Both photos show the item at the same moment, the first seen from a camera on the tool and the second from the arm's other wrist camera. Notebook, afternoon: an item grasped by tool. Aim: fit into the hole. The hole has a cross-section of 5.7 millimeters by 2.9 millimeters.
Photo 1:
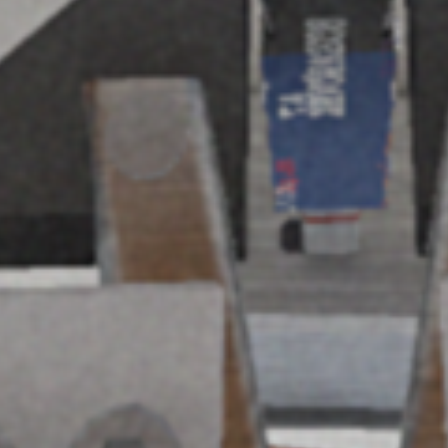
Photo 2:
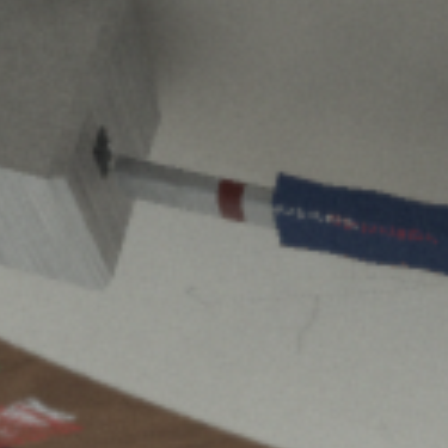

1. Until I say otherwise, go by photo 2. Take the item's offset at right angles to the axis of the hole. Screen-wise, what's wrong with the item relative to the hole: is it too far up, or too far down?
It's too far down on the screen.
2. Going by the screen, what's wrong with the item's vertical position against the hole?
It's low
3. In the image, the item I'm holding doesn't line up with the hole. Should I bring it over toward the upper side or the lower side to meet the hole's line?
upper
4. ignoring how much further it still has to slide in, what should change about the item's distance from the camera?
make it closer
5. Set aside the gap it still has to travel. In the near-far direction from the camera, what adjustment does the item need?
Move it nearer the camera.
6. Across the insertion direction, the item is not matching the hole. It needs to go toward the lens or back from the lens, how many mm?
Toward the lens, 1 mm.
